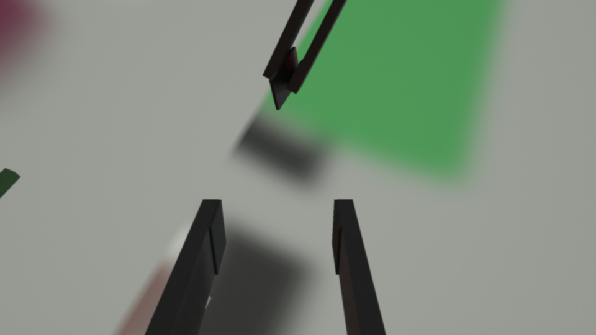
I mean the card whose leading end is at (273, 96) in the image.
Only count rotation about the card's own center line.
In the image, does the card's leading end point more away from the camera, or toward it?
Toward
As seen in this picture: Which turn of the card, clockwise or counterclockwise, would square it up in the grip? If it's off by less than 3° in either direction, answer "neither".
Clockwise
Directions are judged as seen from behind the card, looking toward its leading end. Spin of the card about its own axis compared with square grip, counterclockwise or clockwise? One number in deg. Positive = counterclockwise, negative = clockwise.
-25.9
